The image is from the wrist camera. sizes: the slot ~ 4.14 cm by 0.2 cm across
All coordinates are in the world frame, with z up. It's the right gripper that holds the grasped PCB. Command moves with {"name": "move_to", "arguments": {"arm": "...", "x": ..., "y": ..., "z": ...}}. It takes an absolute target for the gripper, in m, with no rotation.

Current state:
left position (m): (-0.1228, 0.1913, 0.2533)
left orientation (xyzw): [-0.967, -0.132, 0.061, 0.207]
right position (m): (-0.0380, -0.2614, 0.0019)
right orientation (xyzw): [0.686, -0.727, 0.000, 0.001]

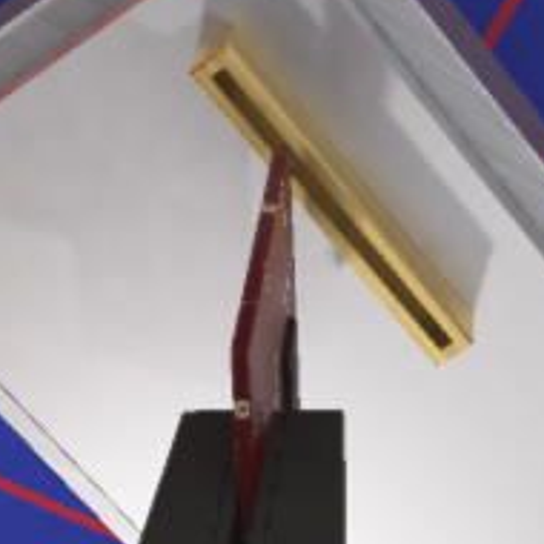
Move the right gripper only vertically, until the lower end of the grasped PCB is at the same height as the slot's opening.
{"name": "move_to", "arguments": {"arm": "right", "x": -0.0380, "y": -0.2614, "z": -0.0051}}
